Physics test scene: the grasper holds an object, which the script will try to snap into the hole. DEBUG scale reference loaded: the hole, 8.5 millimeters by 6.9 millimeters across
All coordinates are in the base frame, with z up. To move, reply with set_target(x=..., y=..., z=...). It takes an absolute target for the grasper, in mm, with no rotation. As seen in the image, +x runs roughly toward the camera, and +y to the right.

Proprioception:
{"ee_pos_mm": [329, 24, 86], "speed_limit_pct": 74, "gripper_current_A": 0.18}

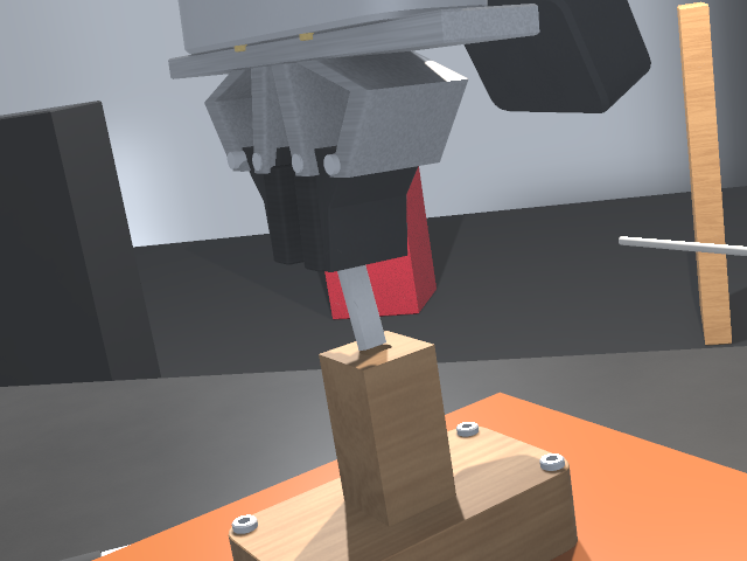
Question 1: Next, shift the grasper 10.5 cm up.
set_target(x=329, y=24, z=191)
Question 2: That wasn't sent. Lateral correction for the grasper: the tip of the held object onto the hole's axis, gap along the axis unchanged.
set_target(x=329, y=25, z=86)
